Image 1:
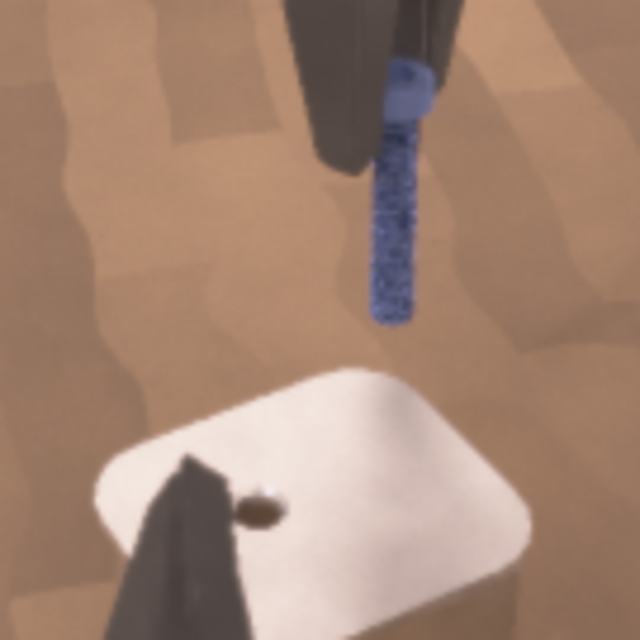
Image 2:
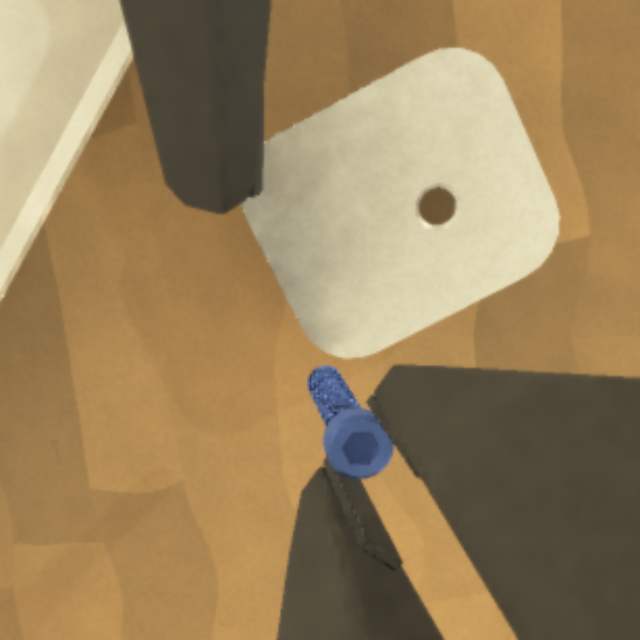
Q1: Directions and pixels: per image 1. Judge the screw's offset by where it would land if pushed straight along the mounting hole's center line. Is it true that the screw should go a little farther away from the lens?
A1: No
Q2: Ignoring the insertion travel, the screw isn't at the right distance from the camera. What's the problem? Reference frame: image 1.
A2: It's too far from the camera.
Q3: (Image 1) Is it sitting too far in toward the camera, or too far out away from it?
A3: Too far out away from it
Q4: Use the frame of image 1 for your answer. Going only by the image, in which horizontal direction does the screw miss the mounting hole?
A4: Rightward
